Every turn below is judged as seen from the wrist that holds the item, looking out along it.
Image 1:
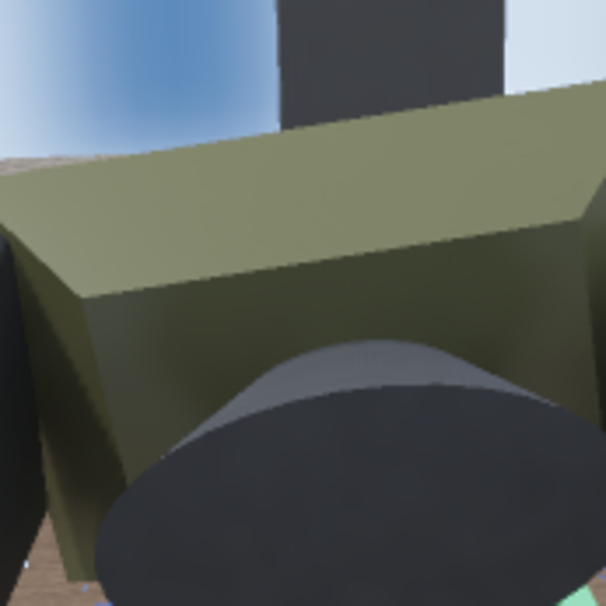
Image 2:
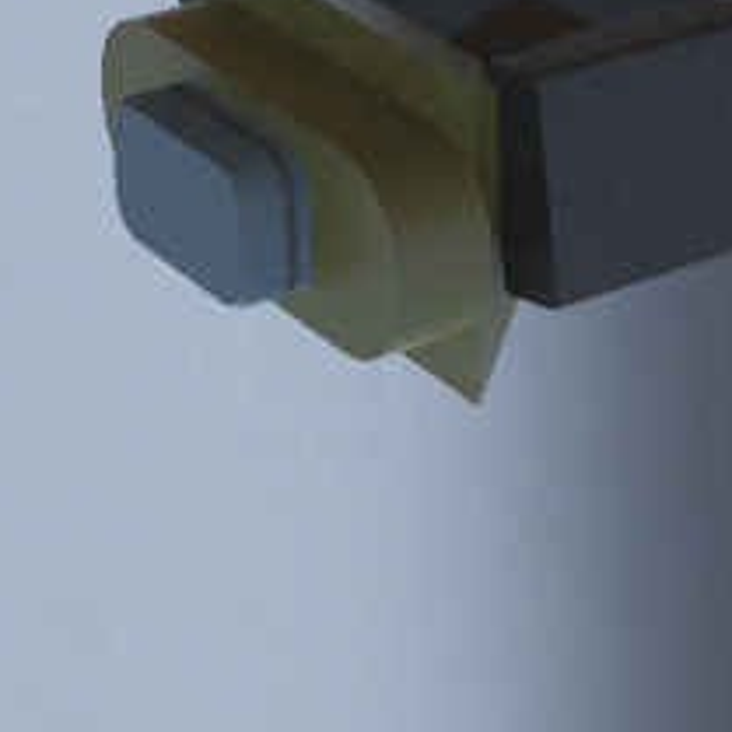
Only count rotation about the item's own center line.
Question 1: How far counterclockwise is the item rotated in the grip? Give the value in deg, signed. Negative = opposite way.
8.3
